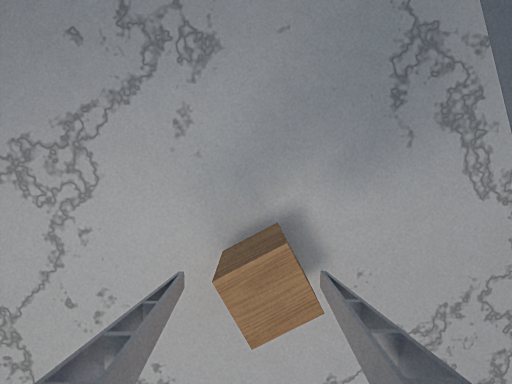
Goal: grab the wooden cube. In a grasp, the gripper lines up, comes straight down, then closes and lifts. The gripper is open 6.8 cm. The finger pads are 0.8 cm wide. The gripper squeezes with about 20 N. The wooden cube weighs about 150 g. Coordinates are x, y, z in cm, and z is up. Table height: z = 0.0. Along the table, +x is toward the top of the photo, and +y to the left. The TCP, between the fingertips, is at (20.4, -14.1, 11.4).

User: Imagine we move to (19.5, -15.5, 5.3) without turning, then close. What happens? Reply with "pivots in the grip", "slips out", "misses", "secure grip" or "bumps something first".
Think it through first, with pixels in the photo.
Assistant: Open fingertips: (227, 251) and (315, 251)
Their height above the table: 5.3 cm
Way in: clear.
The fingers overlap it by 1.0 cm from their tips.
They meet a corner or a slope.
That's too steep for friction to hold.
Answer: slips out

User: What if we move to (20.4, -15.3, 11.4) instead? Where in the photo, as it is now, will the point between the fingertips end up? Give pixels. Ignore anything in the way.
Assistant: (276, 278)

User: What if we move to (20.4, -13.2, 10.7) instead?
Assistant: (236, 272)
